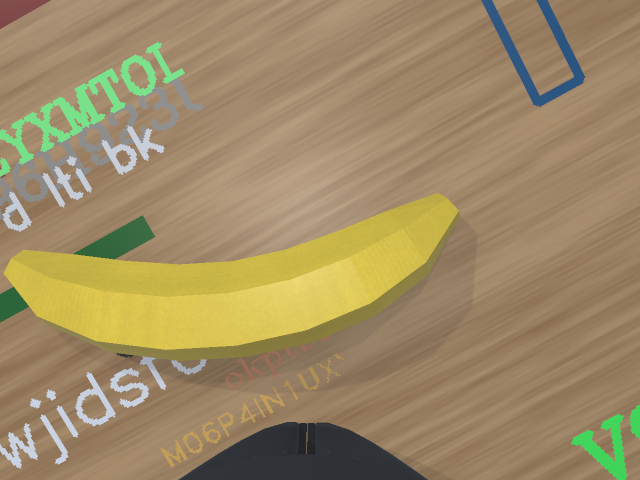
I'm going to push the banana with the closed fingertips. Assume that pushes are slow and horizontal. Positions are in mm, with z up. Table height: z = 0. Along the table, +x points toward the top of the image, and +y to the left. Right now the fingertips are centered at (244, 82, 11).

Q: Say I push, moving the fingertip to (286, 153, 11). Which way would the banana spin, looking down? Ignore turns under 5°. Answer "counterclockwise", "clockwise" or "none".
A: clockwise

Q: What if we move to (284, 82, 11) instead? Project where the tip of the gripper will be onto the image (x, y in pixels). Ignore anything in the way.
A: (306, 291)
